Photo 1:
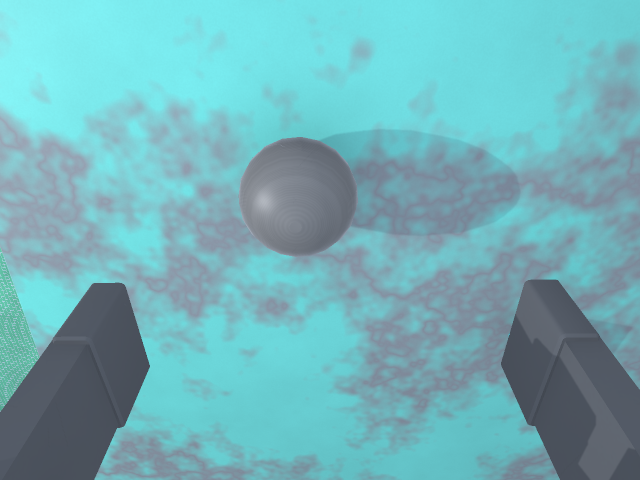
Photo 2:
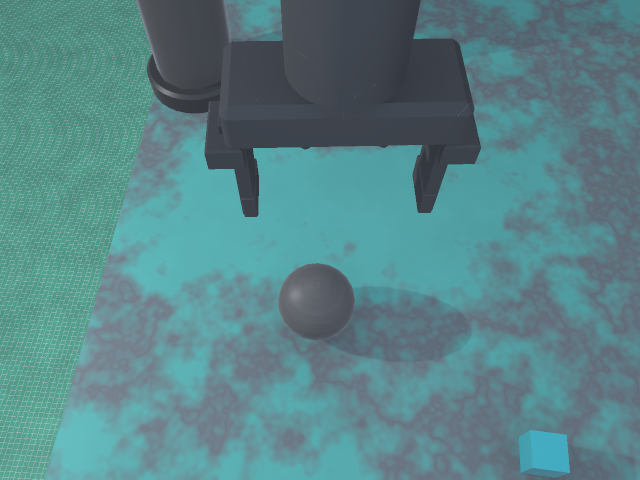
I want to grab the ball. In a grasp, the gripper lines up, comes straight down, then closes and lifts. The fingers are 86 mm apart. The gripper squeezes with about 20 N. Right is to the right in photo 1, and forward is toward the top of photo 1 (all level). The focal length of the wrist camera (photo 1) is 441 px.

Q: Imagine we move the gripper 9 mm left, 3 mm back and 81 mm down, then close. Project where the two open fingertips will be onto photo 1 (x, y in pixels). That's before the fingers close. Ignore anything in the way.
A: (191, 190) and (411, 188)

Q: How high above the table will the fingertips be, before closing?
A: 49 mm

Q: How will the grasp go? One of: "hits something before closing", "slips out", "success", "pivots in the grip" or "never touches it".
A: slips out
